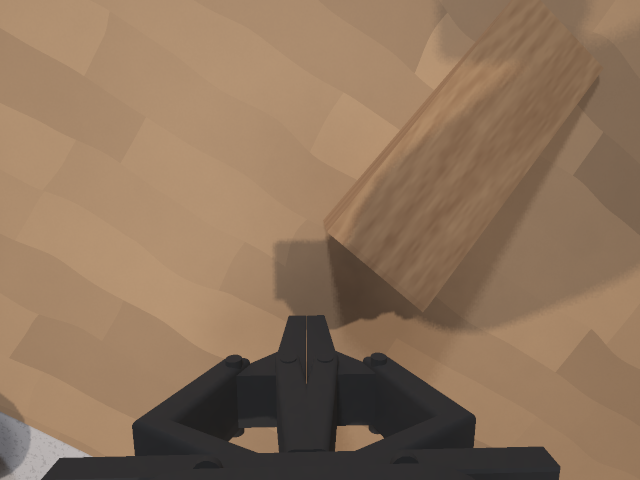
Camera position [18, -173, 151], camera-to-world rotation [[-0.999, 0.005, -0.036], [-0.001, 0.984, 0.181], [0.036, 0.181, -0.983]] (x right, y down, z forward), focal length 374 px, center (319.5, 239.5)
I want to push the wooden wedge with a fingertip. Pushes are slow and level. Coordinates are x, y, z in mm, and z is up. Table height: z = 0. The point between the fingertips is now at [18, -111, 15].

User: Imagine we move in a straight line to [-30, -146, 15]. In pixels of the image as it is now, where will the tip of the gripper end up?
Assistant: [434, 244]

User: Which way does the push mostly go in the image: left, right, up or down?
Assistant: right

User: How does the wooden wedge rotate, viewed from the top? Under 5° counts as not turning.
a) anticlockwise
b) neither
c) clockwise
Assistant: a

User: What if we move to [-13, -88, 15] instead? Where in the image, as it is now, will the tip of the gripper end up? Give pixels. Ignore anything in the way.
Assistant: [383, 386]

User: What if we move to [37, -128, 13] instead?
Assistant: [256, 289]
